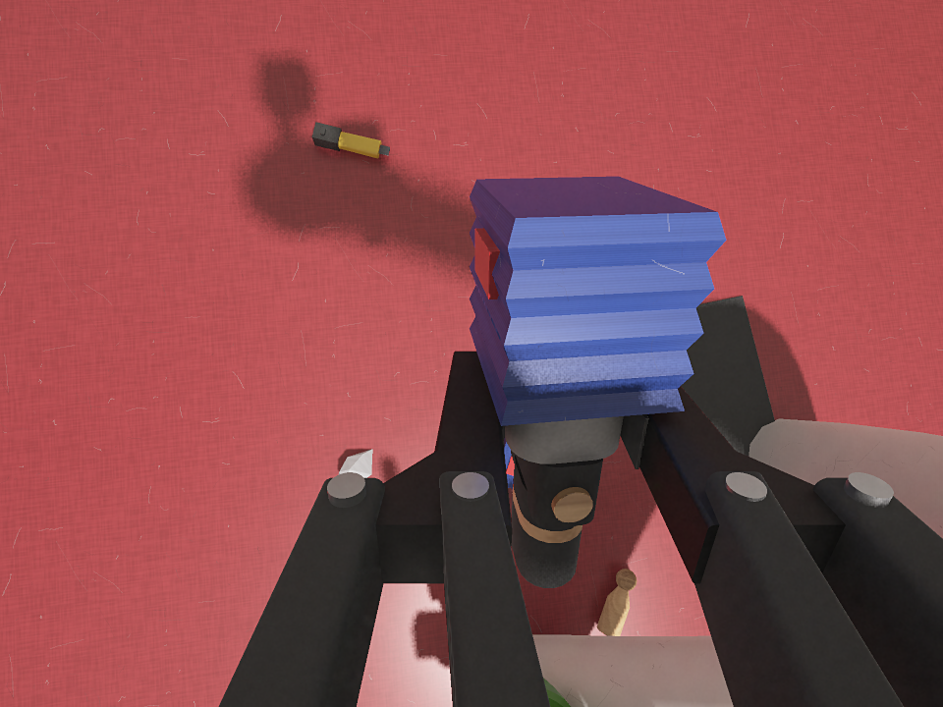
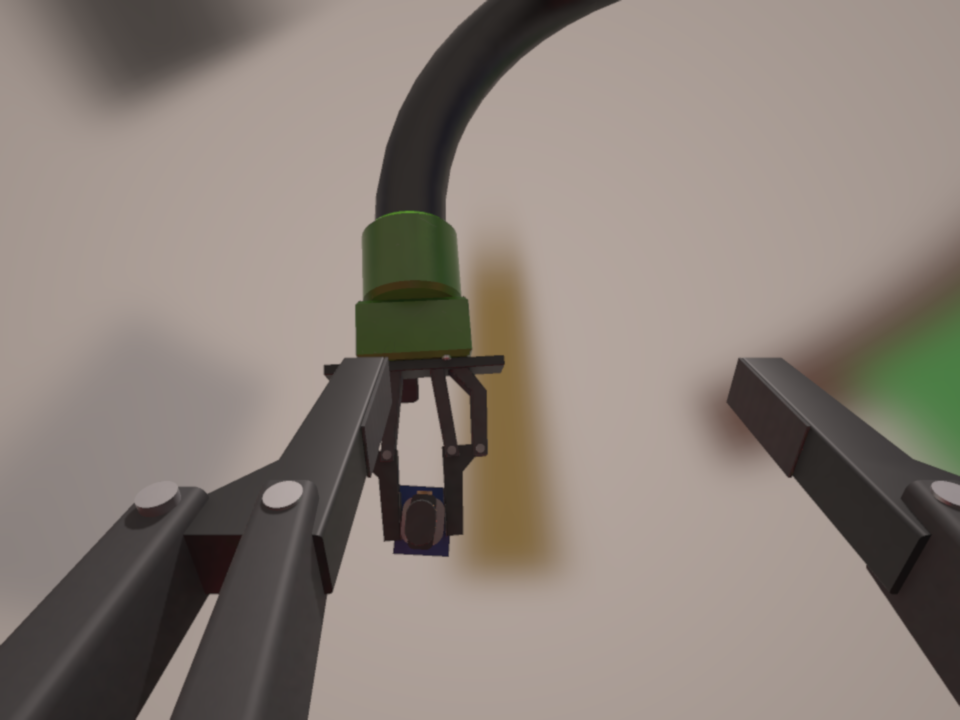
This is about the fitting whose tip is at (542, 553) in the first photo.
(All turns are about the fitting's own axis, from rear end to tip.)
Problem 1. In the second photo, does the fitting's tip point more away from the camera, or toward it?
toward

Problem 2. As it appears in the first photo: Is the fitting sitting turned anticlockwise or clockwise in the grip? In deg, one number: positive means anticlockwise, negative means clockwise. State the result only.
8

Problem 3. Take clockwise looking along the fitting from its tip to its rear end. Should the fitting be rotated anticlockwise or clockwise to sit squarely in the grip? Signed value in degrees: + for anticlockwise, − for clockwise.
8
